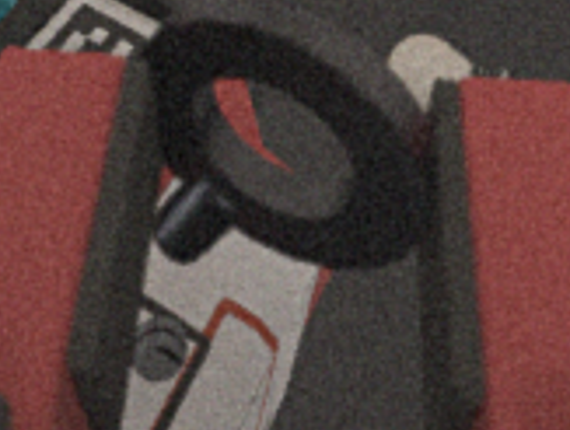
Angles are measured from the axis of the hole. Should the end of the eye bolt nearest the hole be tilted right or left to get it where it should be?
right

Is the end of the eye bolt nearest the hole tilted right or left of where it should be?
left

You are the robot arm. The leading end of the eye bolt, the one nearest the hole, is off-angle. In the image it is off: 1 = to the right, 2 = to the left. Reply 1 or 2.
2

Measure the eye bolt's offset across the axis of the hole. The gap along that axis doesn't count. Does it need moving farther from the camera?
No.

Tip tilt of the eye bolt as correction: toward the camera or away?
As correction, the tip should be tilted 3° toward the camera.

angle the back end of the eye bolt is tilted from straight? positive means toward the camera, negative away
+3°

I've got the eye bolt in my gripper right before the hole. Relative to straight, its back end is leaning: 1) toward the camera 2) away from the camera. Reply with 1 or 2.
1

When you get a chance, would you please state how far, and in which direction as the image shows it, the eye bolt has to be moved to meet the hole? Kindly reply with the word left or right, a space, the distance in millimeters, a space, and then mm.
left 1.3 mm

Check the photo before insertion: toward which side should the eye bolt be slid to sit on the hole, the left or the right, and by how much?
The left, 1.3 mm
